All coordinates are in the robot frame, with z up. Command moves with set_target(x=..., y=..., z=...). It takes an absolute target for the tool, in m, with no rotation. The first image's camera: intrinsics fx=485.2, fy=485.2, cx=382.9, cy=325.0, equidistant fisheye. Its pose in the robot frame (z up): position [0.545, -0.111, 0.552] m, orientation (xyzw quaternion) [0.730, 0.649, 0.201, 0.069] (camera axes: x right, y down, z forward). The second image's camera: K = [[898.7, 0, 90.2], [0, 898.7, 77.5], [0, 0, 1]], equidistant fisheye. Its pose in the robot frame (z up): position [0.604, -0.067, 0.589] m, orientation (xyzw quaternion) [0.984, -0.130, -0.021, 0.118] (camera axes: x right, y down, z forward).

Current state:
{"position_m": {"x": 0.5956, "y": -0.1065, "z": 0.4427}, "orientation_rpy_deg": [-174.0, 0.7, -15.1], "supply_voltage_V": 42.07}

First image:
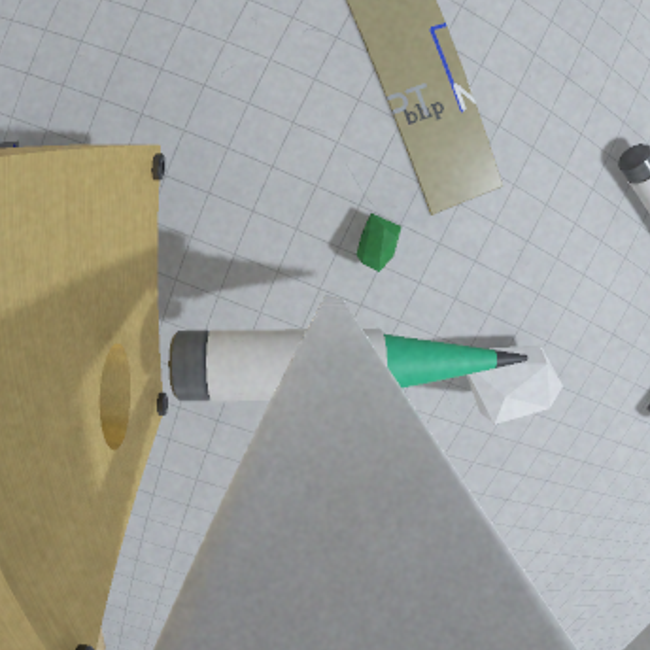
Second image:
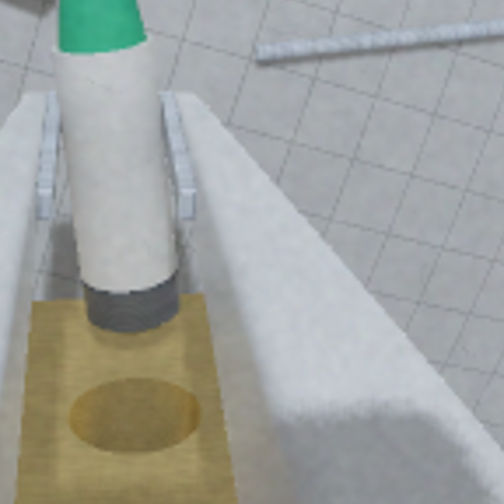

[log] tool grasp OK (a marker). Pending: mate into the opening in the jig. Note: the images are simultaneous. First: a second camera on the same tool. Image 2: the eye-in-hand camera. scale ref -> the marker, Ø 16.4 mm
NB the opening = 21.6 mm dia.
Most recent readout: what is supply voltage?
42.07 V
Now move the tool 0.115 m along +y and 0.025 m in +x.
set_target(x=0.6206, y=0.0085, z=0.4427)
